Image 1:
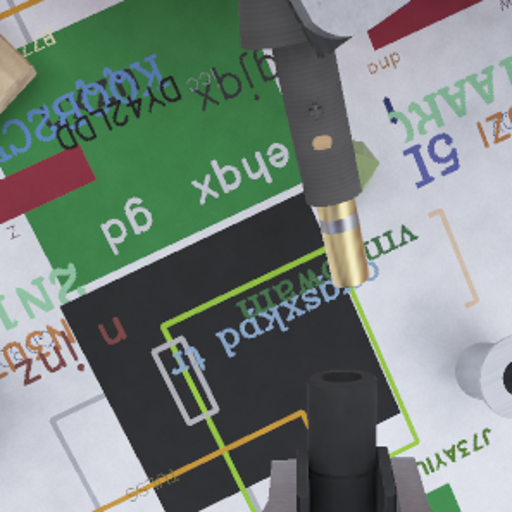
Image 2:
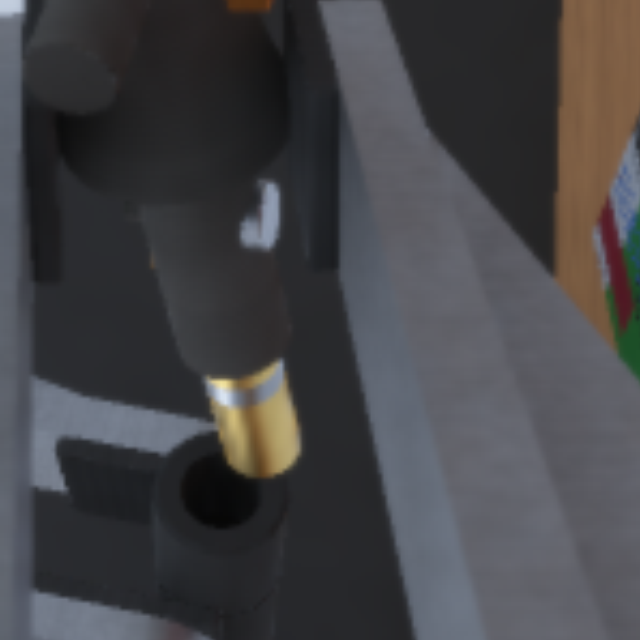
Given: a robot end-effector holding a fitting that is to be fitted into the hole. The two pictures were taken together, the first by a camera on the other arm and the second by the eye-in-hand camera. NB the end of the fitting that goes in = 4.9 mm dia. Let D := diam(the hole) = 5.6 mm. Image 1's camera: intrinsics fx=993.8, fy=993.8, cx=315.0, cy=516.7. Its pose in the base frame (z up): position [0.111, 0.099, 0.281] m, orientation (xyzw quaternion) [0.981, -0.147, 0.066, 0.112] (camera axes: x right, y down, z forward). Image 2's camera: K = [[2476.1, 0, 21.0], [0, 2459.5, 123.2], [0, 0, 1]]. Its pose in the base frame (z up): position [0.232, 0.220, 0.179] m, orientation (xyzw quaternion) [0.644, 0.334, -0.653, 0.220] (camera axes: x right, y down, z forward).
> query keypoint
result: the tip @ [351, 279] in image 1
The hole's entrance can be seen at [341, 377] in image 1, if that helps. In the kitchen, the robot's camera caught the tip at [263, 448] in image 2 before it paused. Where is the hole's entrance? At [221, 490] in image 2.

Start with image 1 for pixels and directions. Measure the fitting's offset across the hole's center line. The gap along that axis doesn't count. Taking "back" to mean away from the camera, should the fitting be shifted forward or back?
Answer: forward
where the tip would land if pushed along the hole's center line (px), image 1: [352, 371]
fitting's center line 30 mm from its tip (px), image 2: [177, 116]
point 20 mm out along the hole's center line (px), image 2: [227, 363]
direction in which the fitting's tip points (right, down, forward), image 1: [0.22, 0.79, 0.57]
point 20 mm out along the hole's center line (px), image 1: [339, 218]
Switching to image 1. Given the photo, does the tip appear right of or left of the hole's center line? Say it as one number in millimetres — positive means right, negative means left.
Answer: +1
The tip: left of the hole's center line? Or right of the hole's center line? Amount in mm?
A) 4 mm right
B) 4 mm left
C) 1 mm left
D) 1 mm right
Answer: D
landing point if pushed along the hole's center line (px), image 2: [257, 520]
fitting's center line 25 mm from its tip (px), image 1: [309, 77]
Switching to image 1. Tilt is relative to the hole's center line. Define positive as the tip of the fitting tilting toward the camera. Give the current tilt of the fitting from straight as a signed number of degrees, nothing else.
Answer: -14
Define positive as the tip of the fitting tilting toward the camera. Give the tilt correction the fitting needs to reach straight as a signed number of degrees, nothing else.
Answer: 14
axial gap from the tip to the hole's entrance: 12 mm
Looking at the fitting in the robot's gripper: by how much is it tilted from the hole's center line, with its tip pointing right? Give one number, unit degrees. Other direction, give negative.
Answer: +11
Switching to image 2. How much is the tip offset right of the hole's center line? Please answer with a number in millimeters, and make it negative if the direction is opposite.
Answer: +3
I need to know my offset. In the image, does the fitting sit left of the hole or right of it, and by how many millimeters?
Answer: Right of it, 3 mm
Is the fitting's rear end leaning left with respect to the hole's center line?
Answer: yes
